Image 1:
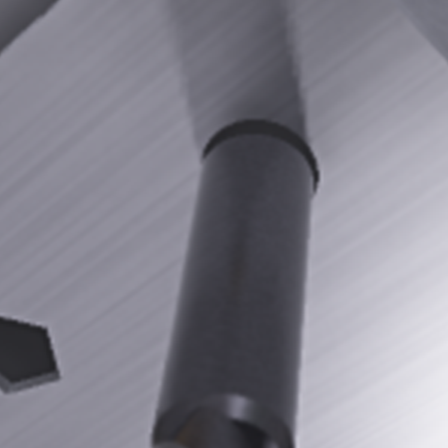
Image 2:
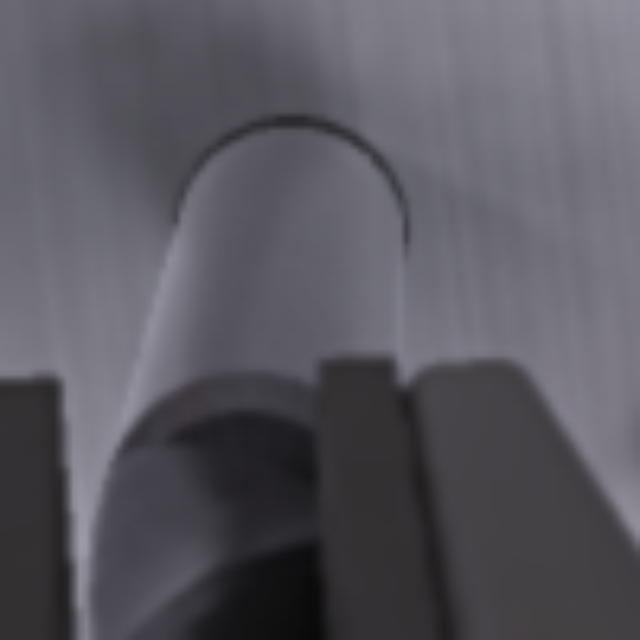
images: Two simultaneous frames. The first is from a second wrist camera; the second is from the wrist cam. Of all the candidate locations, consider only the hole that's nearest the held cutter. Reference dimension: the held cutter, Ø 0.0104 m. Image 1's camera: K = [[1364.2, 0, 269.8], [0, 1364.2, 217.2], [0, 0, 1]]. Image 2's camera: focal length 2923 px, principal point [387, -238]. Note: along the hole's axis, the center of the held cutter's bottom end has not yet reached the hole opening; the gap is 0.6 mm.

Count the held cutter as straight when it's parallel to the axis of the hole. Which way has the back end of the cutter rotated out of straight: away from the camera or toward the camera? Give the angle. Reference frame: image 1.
Away from the camera, 2°
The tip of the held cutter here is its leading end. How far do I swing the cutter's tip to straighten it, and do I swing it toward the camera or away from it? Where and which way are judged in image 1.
2°, away from the camera
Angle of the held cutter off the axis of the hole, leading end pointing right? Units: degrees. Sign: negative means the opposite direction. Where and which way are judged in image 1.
-6
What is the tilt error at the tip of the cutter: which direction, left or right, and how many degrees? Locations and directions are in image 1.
Left, 6°
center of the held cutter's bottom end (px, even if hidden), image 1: [257, 175]
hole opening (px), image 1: [259, 171]
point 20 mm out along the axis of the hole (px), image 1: [220, 304]
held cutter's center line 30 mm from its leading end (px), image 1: [227, 411]
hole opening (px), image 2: [291, 231]
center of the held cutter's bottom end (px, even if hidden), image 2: [292, 230]
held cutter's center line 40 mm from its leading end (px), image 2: [237, 591]
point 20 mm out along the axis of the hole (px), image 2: [316, 361]
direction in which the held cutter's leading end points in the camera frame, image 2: [0.01, -0.13, 0.99]
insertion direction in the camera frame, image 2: [-0.08, -0.10, 0.99]
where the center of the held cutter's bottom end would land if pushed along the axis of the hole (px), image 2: [291, 227]
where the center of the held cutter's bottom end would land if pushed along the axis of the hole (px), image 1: [258, 172]
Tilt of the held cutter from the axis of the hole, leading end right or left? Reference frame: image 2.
right
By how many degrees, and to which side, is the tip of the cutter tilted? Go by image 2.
5° to the right
